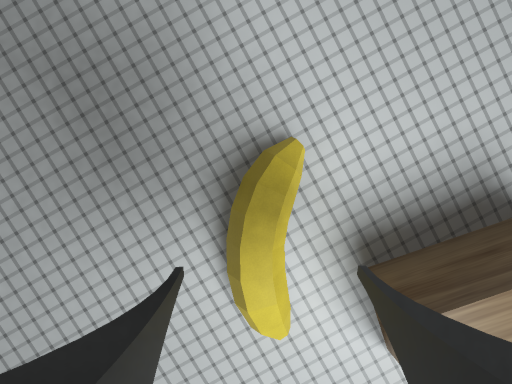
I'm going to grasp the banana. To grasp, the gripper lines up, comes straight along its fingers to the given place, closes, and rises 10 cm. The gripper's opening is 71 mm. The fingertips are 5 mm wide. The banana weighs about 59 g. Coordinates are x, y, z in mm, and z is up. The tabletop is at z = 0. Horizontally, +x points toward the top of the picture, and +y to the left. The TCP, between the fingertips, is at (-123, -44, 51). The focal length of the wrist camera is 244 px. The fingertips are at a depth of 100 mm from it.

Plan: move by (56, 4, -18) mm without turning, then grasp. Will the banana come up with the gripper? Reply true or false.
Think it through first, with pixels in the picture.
Open fingertips: (182, 138) and (334, 139)
Their height above the table: 33 mm
Way in: clear.
Between the pads: nothing. They close 20 mm to the side of it.
Answer: false
